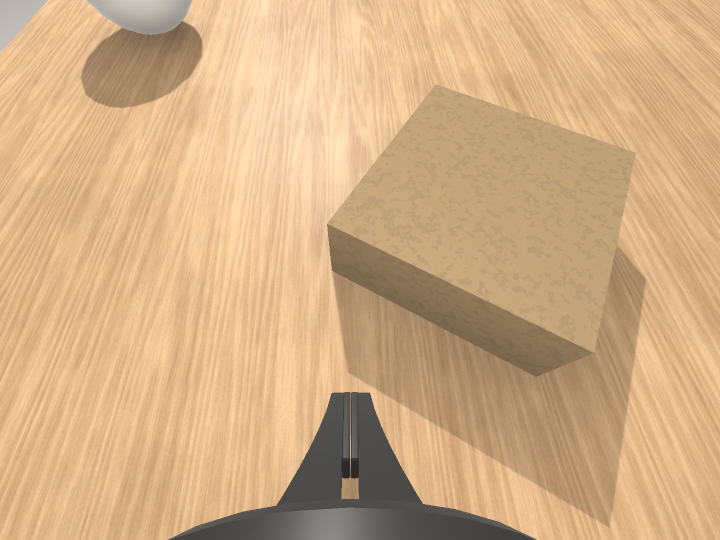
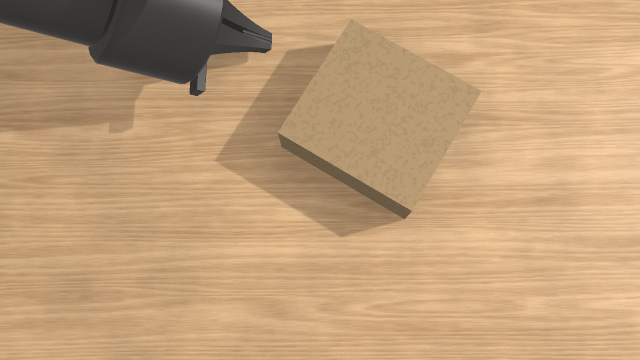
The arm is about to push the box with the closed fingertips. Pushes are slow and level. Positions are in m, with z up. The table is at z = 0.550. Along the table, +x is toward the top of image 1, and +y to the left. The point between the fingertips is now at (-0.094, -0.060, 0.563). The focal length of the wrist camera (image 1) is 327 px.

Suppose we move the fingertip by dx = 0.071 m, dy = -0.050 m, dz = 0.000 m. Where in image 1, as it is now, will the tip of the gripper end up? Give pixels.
(472, 221)

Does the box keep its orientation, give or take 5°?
Yes

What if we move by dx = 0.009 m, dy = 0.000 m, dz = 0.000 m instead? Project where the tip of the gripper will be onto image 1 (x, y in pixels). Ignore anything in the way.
(351, 369)

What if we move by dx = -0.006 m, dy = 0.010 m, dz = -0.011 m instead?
(321, 423)
